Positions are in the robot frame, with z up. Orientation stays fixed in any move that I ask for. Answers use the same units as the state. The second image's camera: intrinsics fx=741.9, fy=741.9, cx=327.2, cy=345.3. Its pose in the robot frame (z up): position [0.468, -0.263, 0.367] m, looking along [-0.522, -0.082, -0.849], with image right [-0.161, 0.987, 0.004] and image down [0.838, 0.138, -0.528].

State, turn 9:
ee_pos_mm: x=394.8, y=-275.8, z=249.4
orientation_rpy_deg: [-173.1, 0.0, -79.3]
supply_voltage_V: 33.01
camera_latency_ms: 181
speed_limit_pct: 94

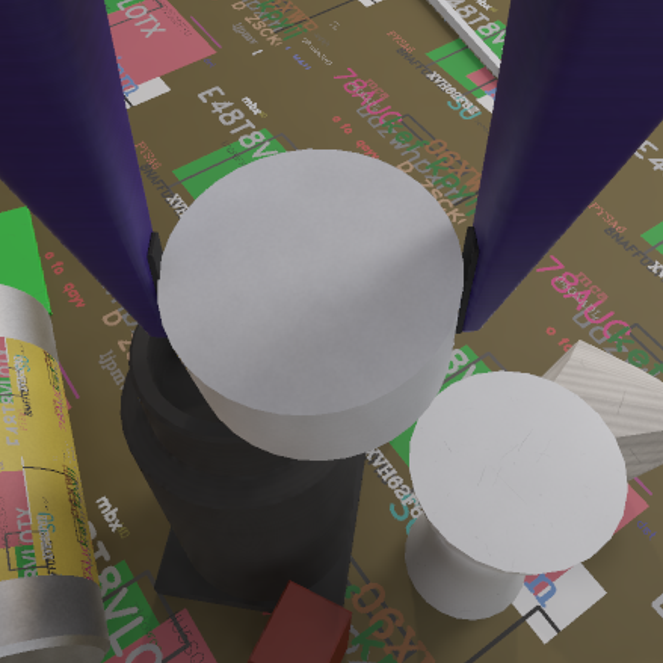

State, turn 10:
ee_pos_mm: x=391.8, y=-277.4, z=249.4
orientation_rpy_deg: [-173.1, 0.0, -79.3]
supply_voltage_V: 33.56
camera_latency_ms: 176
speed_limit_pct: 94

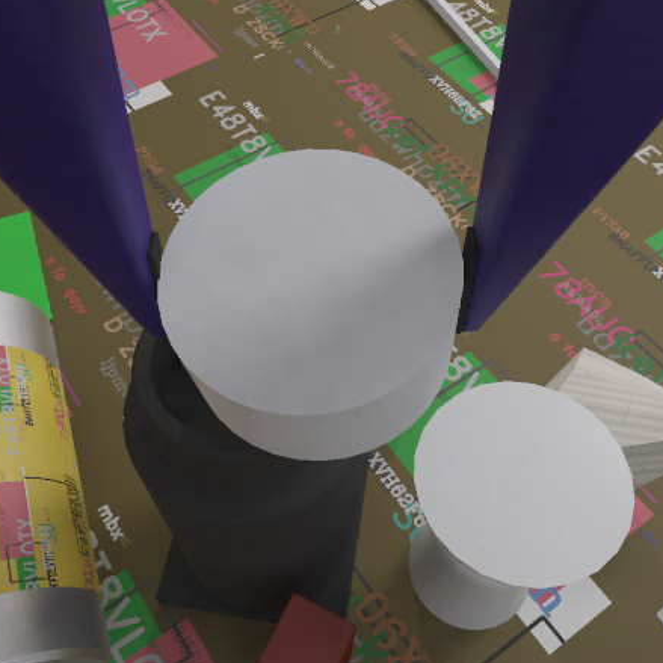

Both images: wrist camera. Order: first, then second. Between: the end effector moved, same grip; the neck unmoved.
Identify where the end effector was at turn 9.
x=394.8, y=-275.8, z=249.4
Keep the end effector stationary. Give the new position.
x=391.8, y=-277.4, z=249.4
